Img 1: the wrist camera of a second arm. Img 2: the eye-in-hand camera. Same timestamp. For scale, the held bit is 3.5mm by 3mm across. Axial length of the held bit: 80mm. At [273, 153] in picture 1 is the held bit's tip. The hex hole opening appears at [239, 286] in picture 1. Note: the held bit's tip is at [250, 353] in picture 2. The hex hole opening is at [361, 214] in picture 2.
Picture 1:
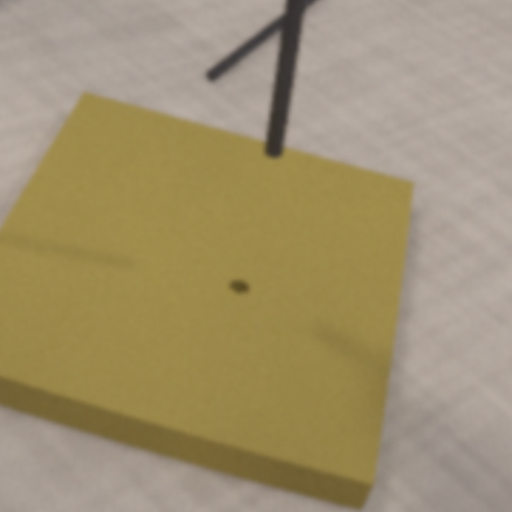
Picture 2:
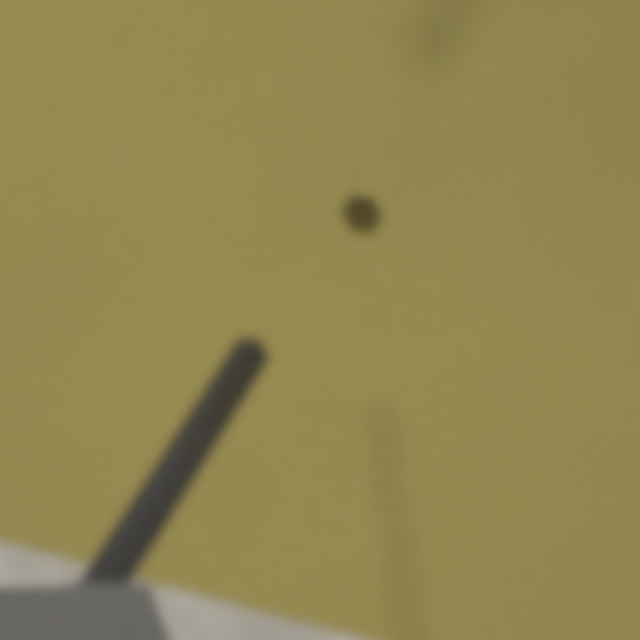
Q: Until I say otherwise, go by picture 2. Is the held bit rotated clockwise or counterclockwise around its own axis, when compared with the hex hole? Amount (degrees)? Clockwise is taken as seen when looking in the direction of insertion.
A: Unclear from this view: probably between 27° clockwise and 11° counterclockwise. A closer look or another angle would help.
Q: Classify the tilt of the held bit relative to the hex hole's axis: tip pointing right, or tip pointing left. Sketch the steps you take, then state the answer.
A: Tip at [250, 353]
30 mm back along its center line: [124, 550]
If it were straight, that would be at [74, 511]
The difference has a component of 52.1 px right
At about 13.02 px/mm, that's 52.1 / 13.02 = 4.0 mm
Its rear end leans asin(4.0 / 30) = 8° that way, so its tip points left
Answer: Left
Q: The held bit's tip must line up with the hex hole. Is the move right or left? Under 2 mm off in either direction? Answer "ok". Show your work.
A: Tip at [250, 353], hex hole at [361, 214]
Gap along the axis ≈ 31.8 mm
Pushed straight in, it lands at [395, 222]
Its miss has a component of 34.7 px right
Scale that way ≈ 10.49 px/mm
Offset = 34.7 / 10.49 = 3.3 mm
Answer: Left
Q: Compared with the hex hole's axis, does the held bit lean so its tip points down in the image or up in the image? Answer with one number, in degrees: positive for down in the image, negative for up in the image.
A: -4
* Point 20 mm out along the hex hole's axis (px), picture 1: [262, 199]
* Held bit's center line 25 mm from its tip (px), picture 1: [292, 27]
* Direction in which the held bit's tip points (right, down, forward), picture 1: [-0.05, 0.77, 0.63]
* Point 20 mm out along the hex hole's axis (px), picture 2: [272, 292]
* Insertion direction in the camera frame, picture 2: [0.56, -0.31, 0.77]
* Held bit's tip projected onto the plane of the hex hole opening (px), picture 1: [234, 297]
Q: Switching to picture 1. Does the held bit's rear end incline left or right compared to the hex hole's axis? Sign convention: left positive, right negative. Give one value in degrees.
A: +5
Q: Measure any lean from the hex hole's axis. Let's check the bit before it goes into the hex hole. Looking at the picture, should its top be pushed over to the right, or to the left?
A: Right
